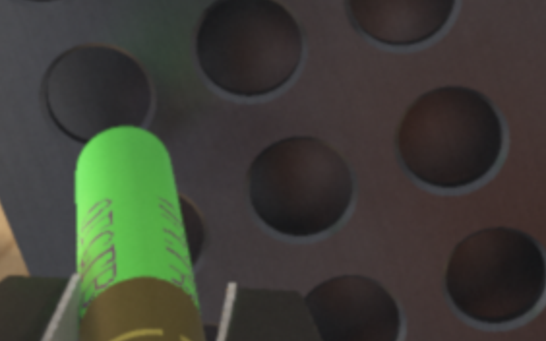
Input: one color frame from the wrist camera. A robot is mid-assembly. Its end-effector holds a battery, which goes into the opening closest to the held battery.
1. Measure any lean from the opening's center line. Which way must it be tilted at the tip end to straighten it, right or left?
right
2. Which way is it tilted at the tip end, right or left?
left
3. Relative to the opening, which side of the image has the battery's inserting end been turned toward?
Left
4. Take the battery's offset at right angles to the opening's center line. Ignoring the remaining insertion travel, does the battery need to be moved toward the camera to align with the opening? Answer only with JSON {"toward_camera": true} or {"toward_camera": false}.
{"toward_camera": true}
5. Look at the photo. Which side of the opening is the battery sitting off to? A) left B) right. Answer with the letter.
B
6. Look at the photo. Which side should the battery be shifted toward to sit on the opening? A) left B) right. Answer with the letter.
A
